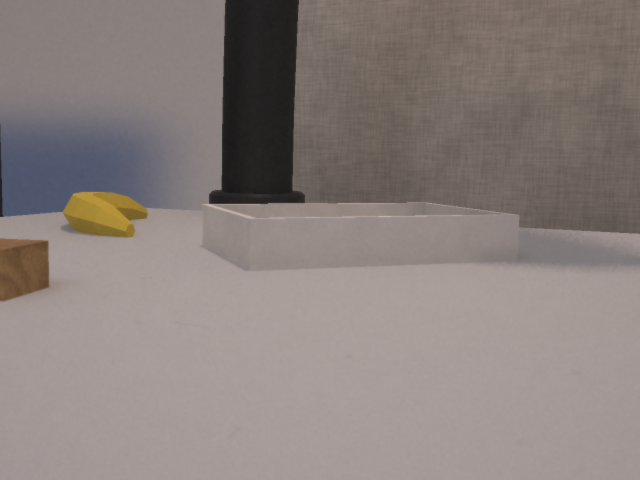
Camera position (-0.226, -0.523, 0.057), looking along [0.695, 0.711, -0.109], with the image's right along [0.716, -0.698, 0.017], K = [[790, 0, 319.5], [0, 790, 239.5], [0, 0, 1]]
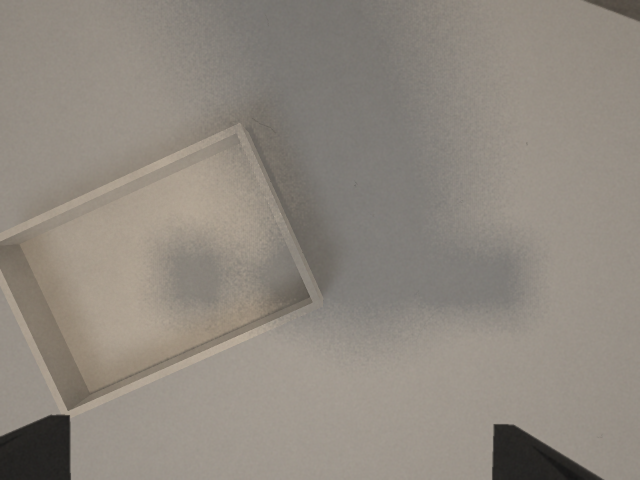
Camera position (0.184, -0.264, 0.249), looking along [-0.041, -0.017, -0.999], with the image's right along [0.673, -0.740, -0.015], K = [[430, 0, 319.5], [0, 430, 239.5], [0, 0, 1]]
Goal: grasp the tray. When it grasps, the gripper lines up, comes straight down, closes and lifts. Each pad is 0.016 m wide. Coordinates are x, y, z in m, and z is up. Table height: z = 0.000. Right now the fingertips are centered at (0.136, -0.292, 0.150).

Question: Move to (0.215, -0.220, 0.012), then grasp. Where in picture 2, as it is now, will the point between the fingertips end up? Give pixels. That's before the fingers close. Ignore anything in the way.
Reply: (305, 125)

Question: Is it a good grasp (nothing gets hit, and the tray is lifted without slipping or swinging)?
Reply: No

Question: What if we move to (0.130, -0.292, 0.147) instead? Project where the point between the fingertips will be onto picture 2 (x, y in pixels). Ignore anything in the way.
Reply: (262, 465)

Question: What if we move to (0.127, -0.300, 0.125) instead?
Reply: (287, 448)

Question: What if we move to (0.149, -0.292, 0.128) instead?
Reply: (317, 379)

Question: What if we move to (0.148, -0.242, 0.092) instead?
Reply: (215, 254)

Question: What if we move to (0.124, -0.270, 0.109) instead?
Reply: (216, 368)

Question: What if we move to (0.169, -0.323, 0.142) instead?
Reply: (460, 422)
